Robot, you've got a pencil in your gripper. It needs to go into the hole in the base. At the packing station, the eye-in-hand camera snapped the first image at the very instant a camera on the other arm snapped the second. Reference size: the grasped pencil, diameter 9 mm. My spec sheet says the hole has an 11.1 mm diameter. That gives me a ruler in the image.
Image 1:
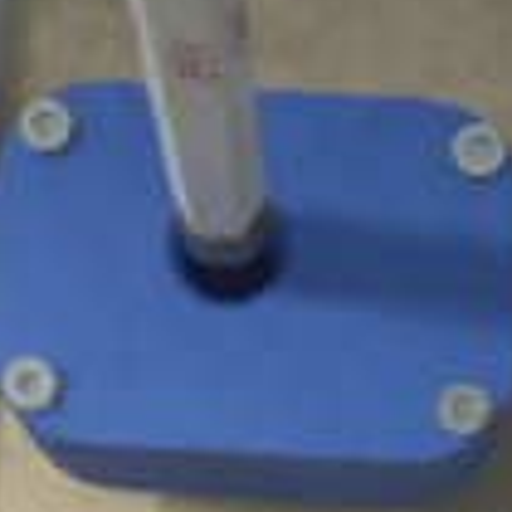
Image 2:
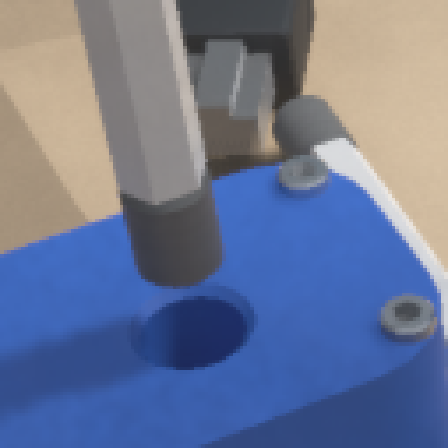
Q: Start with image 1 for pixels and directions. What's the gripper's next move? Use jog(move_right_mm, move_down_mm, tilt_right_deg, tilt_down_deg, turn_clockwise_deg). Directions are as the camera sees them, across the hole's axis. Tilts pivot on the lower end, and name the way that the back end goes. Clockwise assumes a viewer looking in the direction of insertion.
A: jog(0.1, 0.3, 0, 0, 0)

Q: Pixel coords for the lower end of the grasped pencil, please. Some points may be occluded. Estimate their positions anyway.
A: (225, 224)

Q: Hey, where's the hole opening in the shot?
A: (230, 247)

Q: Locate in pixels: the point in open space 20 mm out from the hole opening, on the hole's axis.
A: (220, 198)

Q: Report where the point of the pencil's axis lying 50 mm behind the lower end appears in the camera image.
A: (200, 81)

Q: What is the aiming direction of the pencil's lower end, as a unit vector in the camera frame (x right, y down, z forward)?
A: [0.00, 0.00, 1.00]

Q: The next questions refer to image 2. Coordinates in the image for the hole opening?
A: (191, 325)

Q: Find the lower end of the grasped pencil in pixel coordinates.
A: (181, 265)

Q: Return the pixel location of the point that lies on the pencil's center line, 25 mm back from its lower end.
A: (137, 59)

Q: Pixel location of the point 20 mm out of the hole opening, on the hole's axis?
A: (160, 174)

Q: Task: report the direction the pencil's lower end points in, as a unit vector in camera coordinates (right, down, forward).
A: [0.04, 0.70, 0.71]

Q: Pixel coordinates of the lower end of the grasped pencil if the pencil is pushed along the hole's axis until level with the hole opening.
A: (194, 326)

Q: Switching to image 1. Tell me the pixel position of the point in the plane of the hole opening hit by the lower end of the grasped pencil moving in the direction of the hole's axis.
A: (228, 244)
